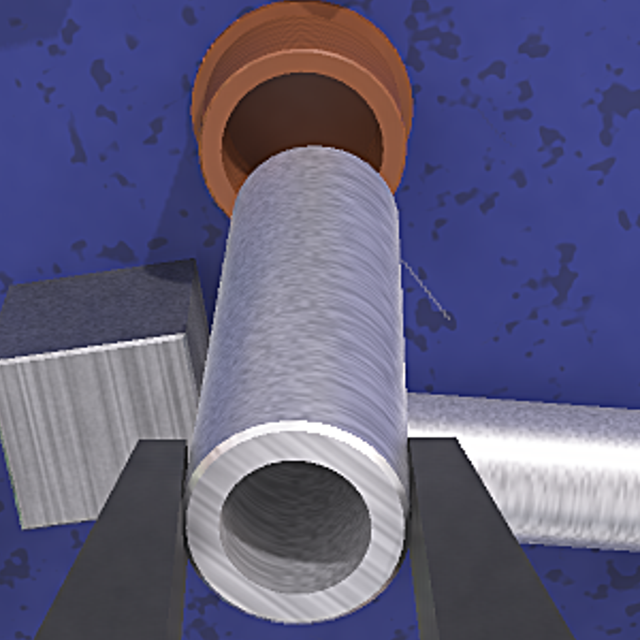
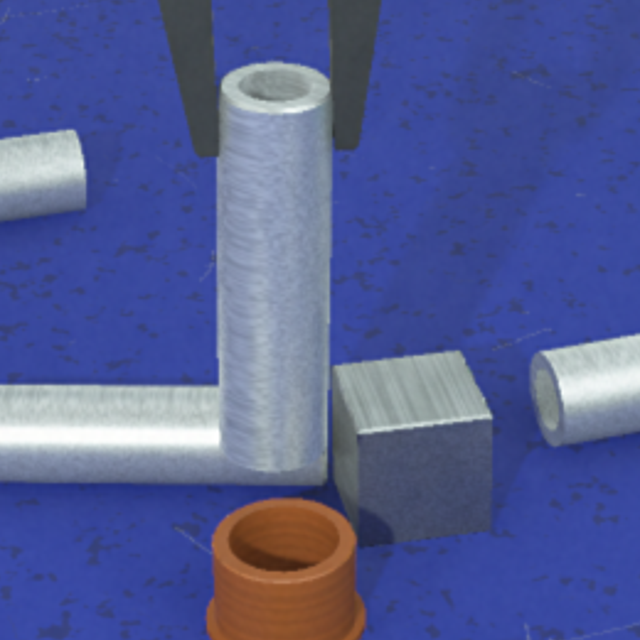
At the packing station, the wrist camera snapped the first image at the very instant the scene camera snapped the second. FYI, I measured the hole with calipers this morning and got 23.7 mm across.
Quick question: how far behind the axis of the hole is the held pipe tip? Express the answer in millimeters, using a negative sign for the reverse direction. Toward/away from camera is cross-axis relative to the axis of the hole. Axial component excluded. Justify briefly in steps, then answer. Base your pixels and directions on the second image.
The second image: leading end at [272, 441], hole at [283, 538]
The first image: leading end at [315, 225], hole at [302, 150]
Let g be the gap along the axis, d the offset away from the second image's camera, and s the offset to the right in the second image
s ≈ -1.7 mm
In the second image it looks 20.1 mm out along the axis: 0.81 g + 0.58 d = 20.1
In the first image it looks 10.2 mm out along the axis: 0.31 g + 0.95 d - 0.02 s = 10.2
Solving: g = 22.4 mm, d = 3.4 mm
Final answer: 3.4
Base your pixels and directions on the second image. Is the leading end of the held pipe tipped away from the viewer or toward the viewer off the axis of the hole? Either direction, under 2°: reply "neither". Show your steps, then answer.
Leading end at [272, 441]
50 mm back along its center line: [274, 231]
If it were straight, that would be at [266, 233]
The difference has a component of 1.2 px away from the viewer
At about 2.4 px/mm, that's 1.2 / 2.4 = 0.5 mm
Its back end leans asin(0.5 / 50) = 1° that way, so its leading end points toward the viewer
Final answer: neither
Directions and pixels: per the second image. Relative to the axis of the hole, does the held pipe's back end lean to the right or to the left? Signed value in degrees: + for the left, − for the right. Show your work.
Leading end at [272, 441]
50 mm back along its center line: [274, 231]
If it were straight, that would be at [266, 233]
The difference has a component of 8.1 px to the right
At about 4.97 px/mm, that's 8.1 / 4.97 = 1.6 mm
Its back end leans asin(1.6 / 50) = 2° that way, so its leading end points to the left
Final answer: -2
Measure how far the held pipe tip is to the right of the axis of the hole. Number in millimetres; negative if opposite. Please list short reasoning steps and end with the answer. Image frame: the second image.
Leading end at [272, 441], hole at [283, 538]
Gap along the axis ≈ 22.4 mm
Pushed straight in, it lands at [275, 529]
Its miss has a component of 7.9 px to the left
Scale that way ≈ 4.71 px/mm
Offset = 7.9 / 4.71 = 1.7 mm
Final answer: -1.7
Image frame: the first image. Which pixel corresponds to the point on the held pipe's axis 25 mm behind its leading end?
[310, 297]
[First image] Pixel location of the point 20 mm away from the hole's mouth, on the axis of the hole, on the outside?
[302, 196]
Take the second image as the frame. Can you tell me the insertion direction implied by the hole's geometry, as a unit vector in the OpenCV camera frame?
[0.03, 0.90, 0.43]
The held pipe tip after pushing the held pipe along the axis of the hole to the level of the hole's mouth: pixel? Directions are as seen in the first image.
[313, 172]
